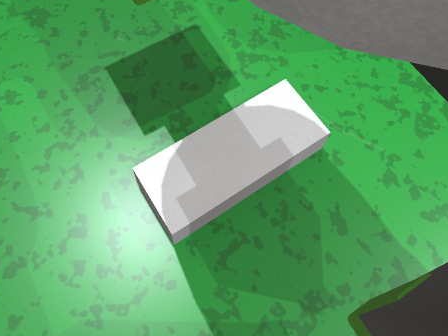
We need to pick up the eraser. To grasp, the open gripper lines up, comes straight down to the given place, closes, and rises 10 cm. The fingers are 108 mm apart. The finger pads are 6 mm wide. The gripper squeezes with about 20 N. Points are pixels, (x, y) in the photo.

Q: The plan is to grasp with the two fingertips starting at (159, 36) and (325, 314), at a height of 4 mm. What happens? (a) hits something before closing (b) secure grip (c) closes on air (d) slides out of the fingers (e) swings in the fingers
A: b
